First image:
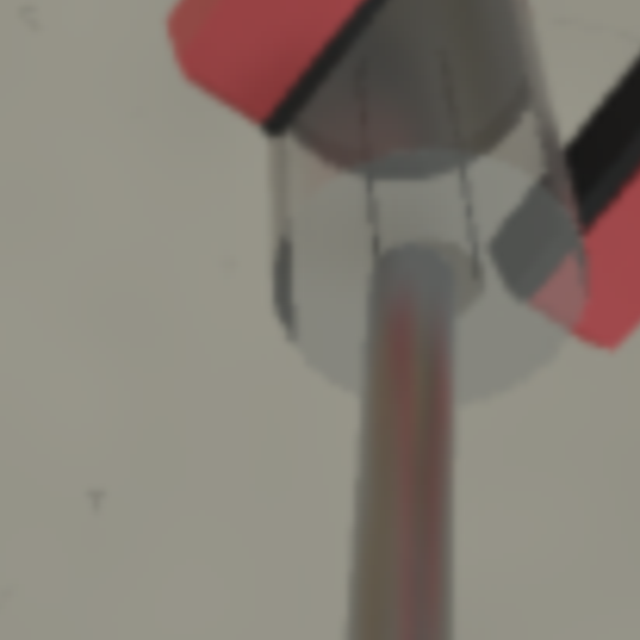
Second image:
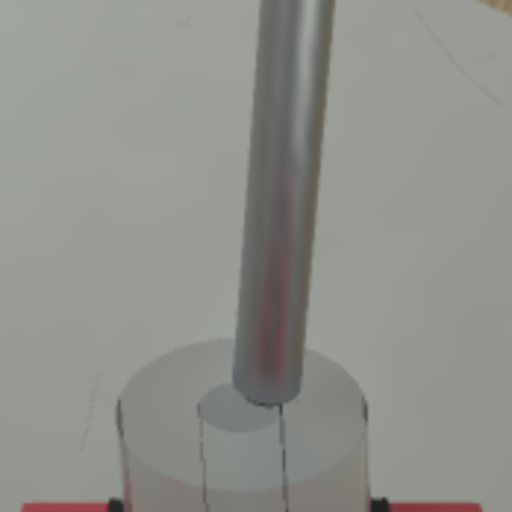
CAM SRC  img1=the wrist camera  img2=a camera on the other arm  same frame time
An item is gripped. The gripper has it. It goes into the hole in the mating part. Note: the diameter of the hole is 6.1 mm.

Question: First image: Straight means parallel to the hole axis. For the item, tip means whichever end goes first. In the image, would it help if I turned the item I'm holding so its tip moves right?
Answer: No
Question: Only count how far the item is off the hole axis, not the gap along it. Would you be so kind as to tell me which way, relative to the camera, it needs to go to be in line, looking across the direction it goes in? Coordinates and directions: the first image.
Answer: Away from the camera
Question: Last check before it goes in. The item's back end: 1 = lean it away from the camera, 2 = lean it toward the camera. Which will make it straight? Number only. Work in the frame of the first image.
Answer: 1
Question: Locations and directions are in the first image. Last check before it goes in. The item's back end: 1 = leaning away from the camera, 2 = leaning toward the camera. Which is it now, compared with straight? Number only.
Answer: 2
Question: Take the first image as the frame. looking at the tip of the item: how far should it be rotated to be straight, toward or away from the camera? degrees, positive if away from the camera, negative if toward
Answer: -5.2°
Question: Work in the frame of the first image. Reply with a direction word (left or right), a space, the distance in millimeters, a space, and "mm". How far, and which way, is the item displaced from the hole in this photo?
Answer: left 0.9 mm
